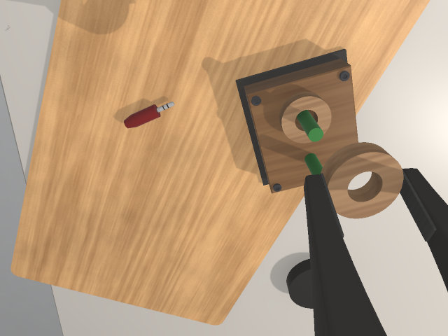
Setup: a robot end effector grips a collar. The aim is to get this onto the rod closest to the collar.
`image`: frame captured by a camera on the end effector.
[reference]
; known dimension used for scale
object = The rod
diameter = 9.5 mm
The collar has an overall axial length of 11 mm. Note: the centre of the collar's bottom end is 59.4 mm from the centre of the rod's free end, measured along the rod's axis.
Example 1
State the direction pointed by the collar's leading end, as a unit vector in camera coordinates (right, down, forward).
[-0.08, -0.47, 0.88]
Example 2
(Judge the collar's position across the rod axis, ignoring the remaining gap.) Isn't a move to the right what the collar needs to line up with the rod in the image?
No
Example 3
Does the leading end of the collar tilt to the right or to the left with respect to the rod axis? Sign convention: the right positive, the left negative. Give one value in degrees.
-2
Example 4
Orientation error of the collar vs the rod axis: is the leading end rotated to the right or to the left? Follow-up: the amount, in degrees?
2 deg left
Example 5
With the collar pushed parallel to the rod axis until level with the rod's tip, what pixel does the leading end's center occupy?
[320, 126]
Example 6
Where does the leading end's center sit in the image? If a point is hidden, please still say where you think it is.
[355, 175]
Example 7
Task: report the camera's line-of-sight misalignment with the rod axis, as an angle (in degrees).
29
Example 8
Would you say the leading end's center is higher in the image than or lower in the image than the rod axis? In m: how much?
0.005 m higher
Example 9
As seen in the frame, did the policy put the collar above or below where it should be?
Above
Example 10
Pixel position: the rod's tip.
[315, 134]
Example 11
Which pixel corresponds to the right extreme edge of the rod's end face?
[323, 134]
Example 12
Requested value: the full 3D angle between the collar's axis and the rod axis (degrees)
3
